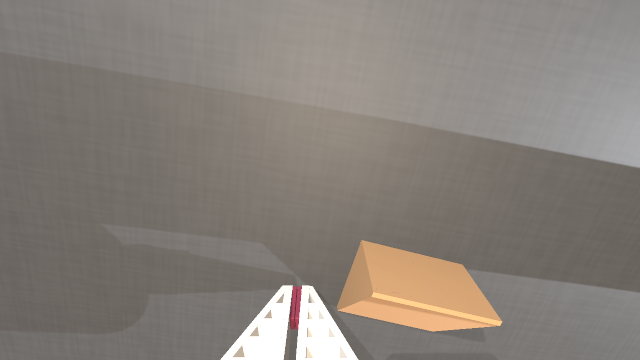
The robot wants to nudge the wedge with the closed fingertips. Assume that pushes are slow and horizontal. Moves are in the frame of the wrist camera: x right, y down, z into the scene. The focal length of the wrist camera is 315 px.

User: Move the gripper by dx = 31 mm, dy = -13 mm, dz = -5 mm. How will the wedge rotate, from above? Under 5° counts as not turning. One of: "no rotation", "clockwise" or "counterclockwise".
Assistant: clockwise
